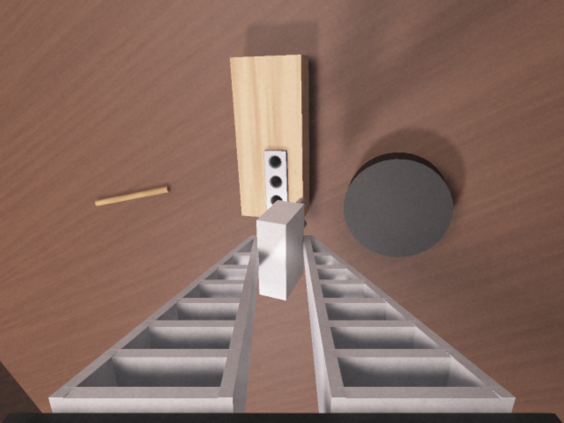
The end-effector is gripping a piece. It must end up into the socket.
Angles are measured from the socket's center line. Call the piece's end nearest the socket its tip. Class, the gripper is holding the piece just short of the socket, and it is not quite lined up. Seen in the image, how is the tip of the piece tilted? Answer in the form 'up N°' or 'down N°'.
up 2°
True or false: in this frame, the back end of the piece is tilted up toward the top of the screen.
False
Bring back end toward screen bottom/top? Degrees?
Toward screen top, 2°
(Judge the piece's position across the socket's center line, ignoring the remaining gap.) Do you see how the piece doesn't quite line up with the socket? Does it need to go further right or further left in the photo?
It needs to go further left.
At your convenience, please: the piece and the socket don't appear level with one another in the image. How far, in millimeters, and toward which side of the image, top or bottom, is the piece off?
Toward the bottom, 11.3 mm
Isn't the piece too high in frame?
No
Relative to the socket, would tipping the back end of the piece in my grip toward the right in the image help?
Yes
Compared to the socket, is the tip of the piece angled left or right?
Right.
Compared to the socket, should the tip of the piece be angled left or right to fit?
Left.
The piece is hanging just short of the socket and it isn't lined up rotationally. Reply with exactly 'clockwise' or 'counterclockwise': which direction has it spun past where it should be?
clockwise
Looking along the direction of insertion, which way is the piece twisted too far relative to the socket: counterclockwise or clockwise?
clockwise
